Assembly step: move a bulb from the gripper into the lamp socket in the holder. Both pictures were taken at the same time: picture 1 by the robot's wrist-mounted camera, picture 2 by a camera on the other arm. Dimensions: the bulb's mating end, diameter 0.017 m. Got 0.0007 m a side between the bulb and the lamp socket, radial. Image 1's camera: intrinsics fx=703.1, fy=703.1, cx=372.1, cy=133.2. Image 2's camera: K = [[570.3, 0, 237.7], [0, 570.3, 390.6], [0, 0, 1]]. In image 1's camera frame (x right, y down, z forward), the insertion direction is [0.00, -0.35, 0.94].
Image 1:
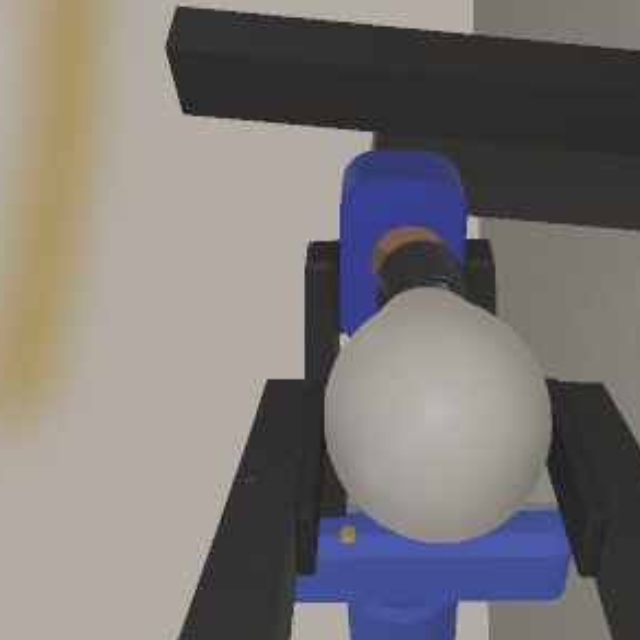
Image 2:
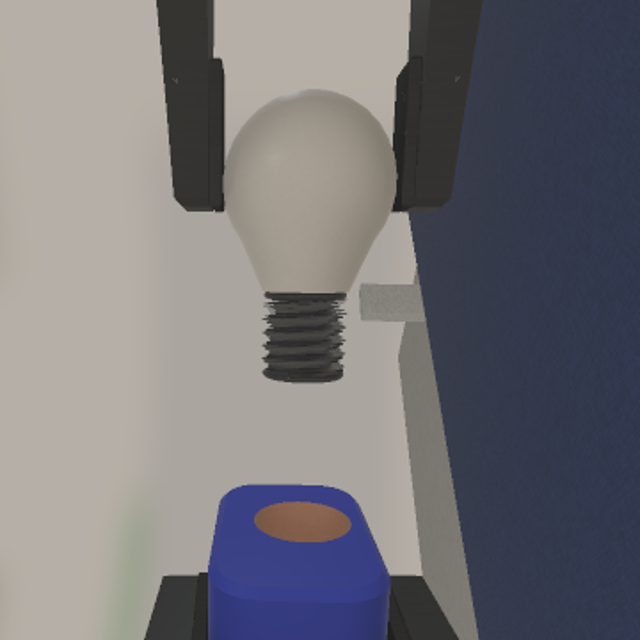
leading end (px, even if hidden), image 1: (420, 275)
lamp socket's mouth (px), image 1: (410, 261)
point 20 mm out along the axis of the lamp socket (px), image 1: (415, 311)
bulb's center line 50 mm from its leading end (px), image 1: (444, 486)
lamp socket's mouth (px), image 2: (302, 520)
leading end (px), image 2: (302, 376)
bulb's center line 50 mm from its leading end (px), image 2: (310, 111)
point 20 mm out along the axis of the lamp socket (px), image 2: (305, 419)
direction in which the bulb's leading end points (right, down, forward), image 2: [-0.01, 0.98, 0.20]
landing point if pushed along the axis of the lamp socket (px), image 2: (299, 496)
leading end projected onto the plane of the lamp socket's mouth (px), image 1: (413, 214)
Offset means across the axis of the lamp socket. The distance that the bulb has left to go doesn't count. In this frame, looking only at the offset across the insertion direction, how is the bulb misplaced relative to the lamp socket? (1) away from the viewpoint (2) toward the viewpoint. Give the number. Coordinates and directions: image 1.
2
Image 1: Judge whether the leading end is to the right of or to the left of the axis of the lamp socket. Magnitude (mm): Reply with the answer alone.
right, 1.7 mm
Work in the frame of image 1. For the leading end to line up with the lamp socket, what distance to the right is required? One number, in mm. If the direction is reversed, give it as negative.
-1.7
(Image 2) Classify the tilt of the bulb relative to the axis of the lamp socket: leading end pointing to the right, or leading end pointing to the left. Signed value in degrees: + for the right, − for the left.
0
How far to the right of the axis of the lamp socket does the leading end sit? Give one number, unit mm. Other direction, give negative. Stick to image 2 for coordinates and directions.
-0.8
